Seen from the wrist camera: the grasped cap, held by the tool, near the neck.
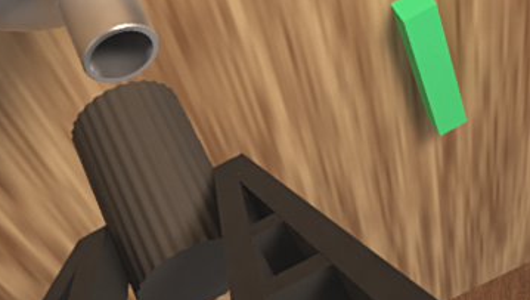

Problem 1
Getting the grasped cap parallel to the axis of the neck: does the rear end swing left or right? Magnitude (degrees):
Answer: 1 degree left
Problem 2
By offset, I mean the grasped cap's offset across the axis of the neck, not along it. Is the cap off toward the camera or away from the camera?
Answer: away from the camera
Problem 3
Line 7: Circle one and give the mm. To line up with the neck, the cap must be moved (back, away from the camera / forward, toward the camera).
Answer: Forward, toward the camera, 1.2 mm
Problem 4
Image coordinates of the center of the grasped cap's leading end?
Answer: (125, 120)
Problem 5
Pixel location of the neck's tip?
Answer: (121, 55)
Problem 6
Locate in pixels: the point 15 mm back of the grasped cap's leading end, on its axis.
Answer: (163, 202)
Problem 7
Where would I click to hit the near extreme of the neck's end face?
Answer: (111, 29)
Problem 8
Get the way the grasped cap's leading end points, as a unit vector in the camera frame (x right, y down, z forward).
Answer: [-0.35, -0.69, 0.63]
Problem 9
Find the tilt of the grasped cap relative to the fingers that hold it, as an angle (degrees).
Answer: 42
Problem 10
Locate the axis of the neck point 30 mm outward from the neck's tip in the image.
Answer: (194, 216)
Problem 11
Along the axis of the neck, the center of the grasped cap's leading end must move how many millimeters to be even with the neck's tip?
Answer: 10.6 mm
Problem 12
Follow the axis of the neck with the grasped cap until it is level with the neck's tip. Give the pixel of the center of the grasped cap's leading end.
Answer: (103, 68)
